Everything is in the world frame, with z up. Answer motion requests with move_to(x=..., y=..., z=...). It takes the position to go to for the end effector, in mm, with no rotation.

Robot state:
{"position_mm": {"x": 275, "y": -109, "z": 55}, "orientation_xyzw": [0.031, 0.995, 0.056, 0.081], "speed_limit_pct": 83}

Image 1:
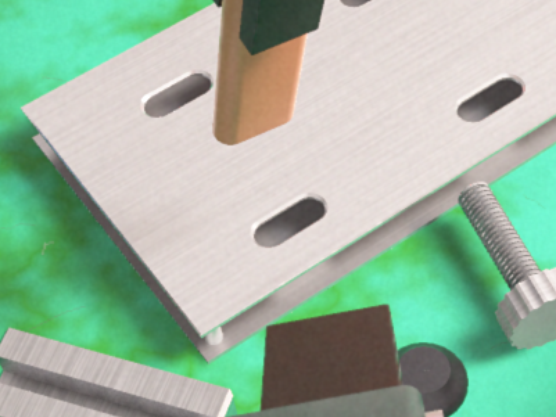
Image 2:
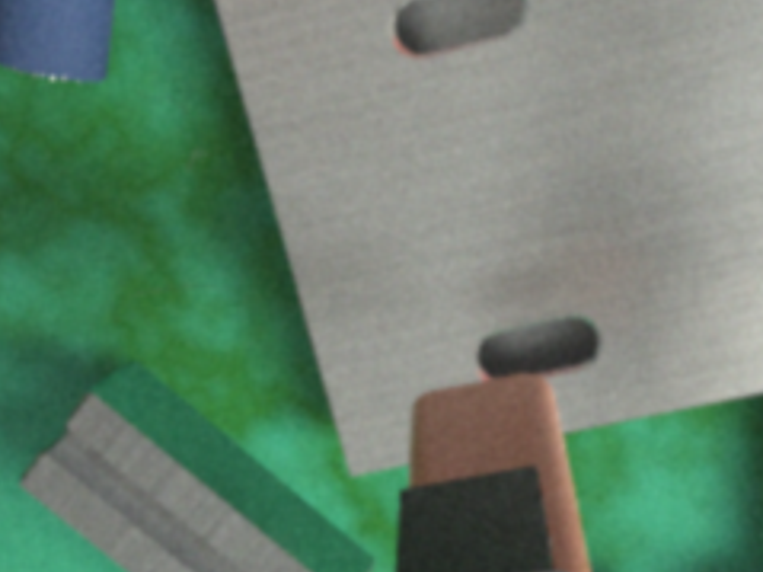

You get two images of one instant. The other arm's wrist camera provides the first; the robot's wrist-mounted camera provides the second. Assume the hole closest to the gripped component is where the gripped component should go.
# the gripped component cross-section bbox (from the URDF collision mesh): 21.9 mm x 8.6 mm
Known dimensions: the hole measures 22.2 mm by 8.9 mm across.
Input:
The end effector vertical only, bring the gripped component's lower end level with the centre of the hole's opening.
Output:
move_to(x=275, y=-109, z=13)
